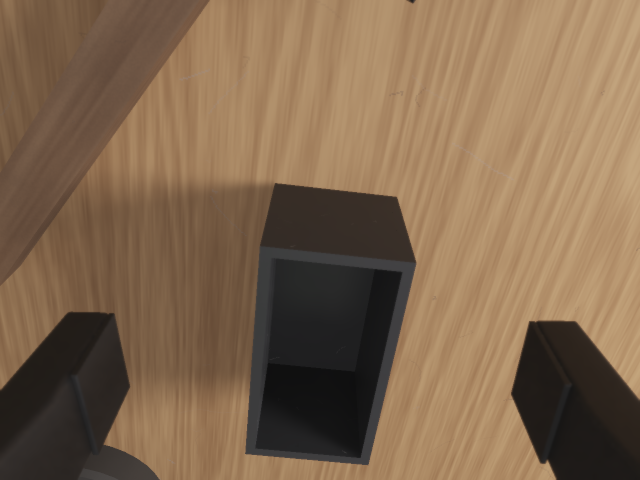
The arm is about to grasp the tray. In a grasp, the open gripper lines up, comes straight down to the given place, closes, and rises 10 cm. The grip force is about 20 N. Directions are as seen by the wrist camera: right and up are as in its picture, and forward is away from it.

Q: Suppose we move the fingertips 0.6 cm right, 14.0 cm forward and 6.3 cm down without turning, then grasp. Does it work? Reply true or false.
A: false
